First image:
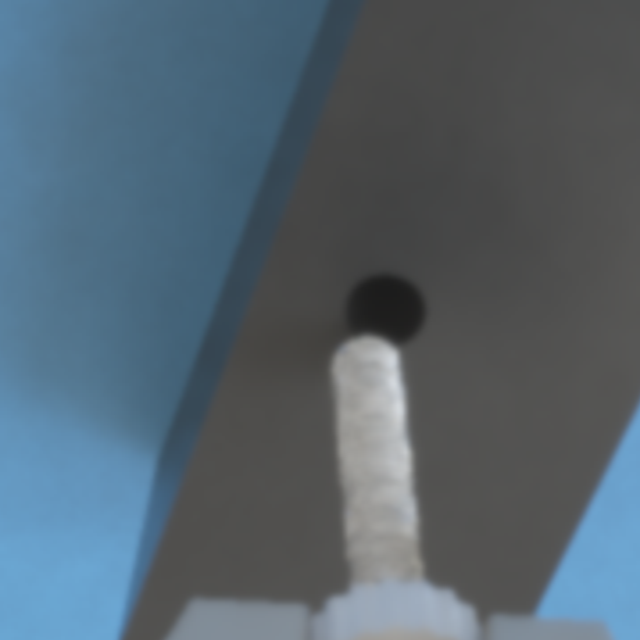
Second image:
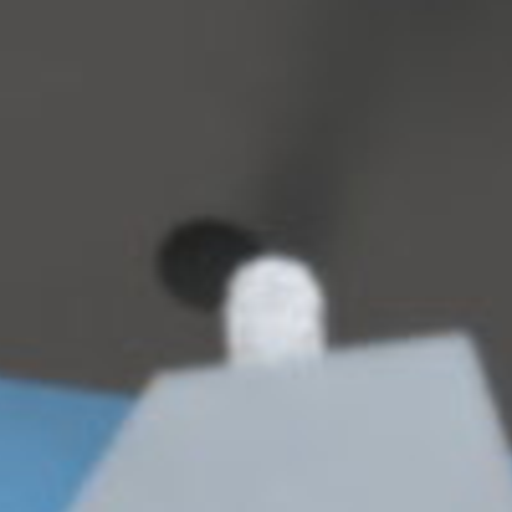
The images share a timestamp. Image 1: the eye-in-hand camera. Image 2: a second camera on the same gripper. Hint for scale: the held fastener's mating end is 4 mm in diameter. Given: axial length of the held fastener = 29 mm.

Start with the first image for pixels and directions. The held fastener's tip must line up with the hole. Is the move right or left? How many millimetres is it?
right, 0.9 mm
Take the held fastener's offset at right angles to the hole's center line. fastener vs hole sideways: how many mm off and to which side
0.9 mm, left
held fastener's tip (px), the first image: (365, 363)
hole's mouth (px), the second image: (211, 265)
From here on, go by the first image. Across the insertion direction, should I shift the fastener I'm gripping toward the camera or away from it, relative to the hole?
I should shift it toward the camera.
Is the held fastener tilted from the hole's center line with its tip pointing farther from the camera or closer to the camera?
closer
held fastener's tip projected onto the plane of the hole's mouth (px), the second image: (276, 277)
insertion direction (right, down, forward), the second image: [0.08, -0.59, 0.80]
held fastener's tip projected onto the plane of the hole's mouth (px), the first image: (366, 350)
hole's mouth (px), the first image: (385, 311)
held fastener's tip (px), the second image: (273, 297)
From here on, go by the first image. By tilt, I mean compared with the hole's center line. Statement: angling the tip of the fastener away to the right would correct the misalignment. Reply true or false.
true
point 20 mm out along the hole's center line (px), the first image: (372, 483)
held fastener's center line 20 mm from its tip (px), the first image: (386, 582)
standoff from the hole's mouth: 1.6 mm
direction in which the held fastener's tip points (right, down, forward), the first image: [-0.06, -0.67, 0.74]
